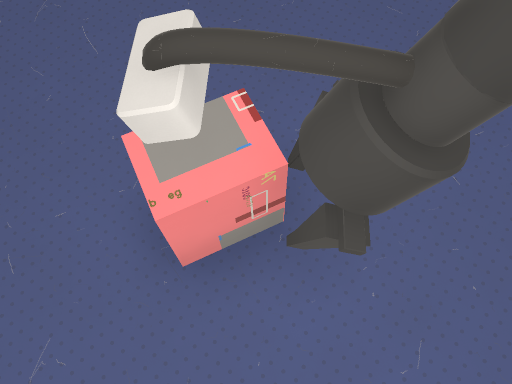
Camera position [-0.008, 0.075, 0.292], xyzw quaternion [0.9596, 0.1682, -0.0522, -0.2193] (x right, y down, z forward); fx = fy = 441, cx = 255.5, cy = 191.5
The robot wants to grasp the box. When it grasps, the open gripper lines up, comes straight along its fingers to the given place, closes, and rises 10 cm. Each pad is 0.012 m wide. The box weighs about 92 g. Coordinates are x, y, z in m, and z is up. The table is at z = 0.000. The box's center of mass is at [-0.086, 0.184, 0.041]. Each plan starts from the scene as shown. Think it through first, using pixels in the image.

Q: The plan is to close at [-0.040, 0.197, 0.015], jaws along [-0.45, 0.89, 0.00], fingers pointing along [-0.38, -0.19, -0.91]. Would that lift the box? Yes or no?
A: Open fingertips: [279, 171] and [290, 239]
Their height above the table: 0.015 m
Way in: clear.
The fingers overlap it by 0.009 m from their tips.
They only catch its edge, so the first finger pushes it aside.
Answer: No

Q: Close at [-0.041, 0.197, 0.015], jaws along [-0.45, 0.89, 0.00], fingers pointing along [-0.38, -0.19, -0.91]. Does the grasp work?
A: Open fingertips: [277, 170] and [288, 238]
Their height above the table: 0.015 m
Way in: clear.
The fingers overlap it by 0.013 m from their tips.
They meet a corner or a slope.
That's too steep for friction to hold.
Answer: No
